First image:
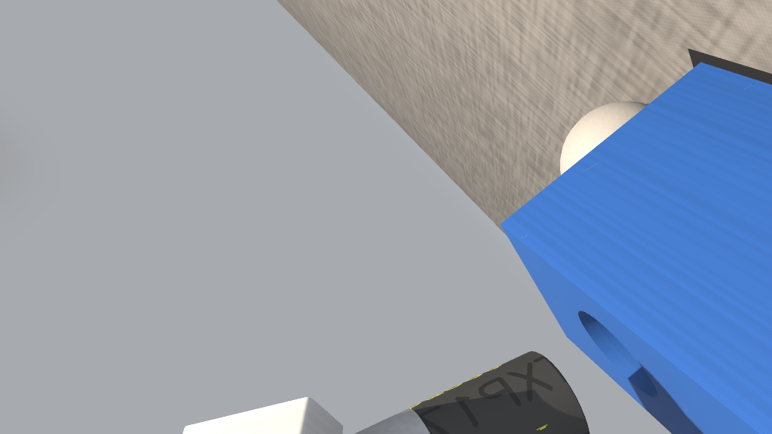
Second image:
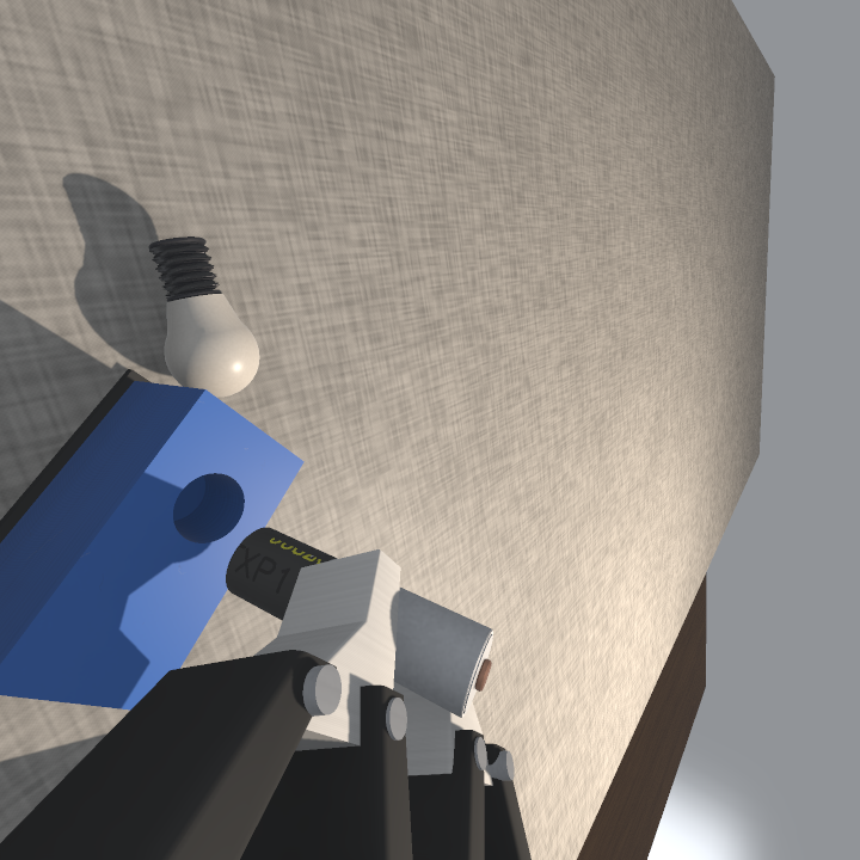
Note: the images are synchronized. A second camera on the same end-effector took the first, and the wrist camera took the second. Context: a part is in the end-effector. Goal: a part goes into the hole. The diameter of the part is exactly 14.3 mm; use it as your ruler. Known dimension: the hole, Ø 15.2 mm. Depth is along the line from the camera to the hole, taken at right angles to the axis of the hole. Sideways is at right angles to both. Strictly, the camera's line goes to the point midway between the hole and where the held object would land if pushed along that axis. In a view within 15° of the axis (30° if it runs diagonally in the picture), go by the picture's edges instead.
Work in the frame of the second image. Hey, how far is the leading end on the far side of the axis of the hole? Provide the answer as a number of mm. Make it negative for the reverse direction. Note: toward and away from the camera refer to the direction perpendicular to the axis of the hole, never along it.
8
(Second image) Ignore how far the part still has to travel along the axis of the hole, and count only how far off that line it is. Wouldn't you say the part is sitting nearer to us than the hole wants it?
No
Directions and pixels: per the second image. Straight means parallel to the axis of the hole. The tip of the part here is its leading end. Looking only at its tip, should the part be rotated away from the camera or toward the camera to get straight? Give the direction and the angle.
Away from the camera, 19.9°
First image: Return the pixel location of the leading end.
(557, 403)
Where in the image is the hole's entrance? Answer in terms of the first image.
(616, 353)
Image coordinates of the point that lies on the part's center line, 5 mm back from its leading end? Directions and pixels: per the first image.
(523, 419)
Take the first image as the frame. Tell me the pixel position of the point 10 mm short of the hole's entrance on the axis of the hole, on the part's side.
(561, 399)
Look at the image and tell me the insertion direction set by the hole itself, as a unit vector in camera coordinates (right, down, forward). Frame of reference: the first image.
[0.78, -0.62, 0.07]
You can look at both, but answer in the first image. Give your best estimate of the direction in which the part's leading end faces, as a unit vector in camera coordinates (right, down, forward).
[0.90, -0.35, 0.25]
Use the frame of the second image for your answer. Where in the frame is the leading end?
(252, 559)
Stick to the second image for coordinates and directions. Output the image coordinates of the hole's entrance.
(211, 508)
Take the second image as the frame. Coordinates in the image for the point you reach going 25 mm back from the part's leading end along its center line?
(354, 610)
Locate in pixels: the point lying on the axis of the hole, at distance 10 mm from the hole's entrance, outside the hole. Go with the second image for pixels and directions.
(234, 519)
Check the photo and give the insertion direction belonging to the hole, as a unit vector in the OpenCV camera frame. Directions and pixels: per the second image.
[-0.77, -0.11, 0.62]
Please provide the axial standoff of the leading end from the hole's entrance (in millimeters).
12
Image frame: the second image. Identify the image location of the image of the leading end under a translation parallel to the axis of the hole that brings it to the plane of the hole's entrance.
(224, 544)
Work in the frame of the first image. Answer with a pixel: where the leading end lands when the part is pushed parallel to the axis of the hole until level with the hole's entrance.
(627, 345)
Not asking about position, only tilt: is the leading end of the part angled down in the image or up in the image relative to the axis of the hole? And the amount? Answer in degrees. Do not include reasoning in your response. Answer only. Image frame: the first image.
11.9° down
